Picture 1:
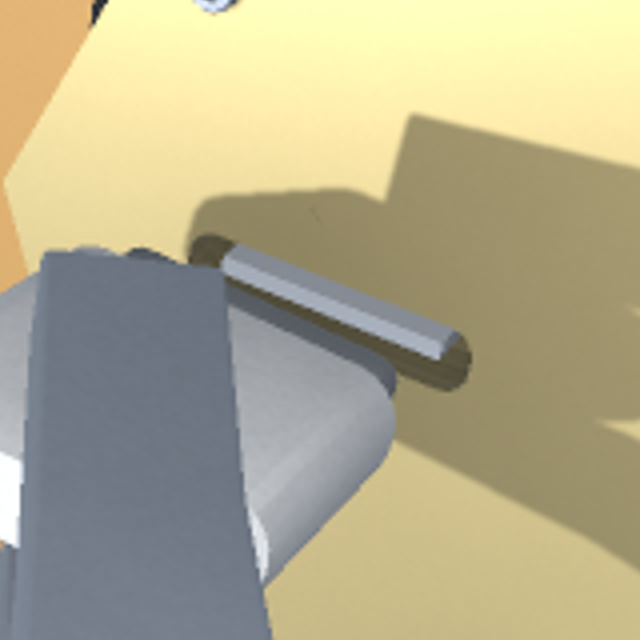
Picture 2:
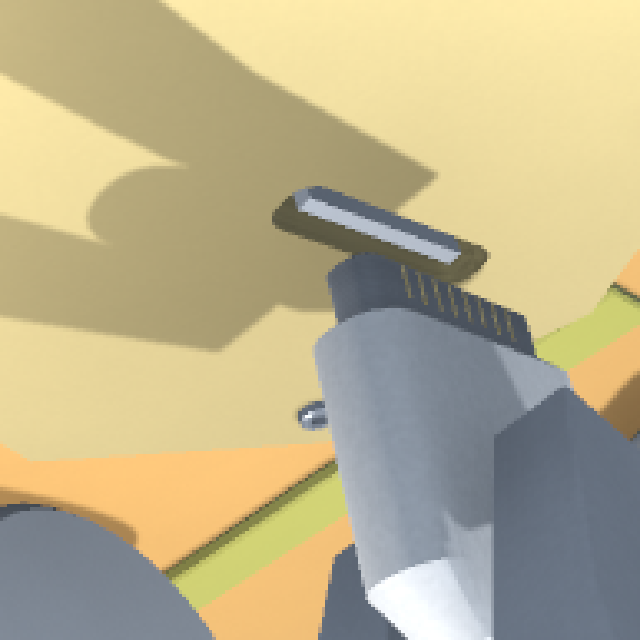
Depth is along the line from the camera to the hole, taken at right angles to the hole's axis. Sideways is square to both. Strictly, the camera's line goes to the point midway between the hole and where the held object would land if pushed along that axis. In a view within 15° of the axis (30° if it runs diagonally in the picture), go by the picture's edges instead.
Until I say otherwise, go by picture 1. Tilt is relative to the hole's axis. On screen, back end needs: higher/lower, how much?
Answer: Lower, 3°
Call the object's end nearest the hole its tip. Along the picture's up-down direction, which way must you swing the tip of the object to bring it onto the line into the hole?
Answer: Upward
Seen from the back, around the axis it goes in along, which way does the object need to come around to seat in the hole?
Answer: Counterclockwise
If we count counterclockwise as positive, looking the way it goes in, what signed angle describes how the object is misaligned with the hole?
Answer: -3°
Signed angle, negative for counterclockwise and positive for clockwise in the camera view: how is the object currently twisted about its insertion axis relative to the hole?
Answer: 3°
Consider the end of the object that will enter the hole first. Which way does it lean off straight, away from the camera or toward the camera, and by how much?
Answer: Away from the camera, 6°
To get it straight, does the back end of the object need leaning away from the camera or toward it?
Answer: Away from the camera
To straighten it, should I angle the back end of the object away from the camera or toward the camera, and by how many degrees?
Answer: Away from the camera, 6 degrees
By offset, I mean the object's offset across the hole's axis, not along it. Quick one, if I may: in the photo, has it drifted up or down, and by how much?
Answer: Up, 3.2 mm
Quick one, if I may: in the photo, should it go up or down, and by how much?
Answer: Down, 3.2 mm
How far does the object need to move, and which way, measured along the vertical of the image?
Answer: 3.2 mm toward the bottom
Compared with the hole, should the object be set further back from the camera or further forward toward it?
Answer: Further forward
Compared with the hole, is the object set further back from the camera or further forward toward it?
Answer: Further back
